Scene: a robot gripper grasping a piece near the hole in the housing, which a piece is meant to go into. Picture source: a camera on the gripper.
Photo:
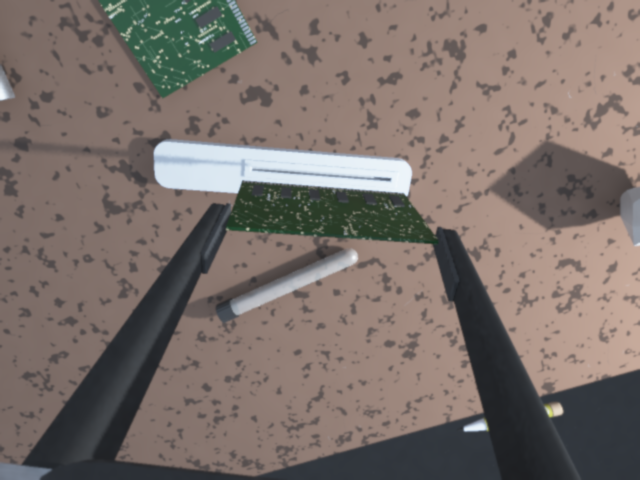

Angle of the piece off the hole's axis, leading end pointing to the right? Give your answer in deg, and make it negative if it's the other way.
0

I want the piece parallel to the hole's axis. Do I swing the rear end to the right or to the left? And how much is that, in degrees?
0°

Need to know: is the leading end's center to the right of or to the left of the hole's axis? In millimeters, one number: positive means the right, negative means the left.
-0.6

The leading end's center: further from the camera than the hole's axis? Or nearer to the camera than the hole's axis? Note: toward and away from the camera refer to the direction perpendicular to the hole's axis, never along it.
Nearer
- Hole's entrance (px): (322, 174)
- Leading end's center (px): (324, 187)
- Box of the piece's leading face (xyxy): [246, 180, 400, 195]
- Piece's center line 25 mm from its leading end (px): (327, 203)
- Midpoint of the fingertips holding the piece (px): (332, 224)
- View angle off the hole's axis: 16°
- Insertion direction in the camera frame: [-0.07, -0.41, 0.91]
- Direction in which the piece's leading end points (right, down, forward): [-0.06, -0.41, 0.91]
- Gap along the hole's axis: 42.9 mm
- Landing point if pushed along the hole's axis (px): (319, 166)
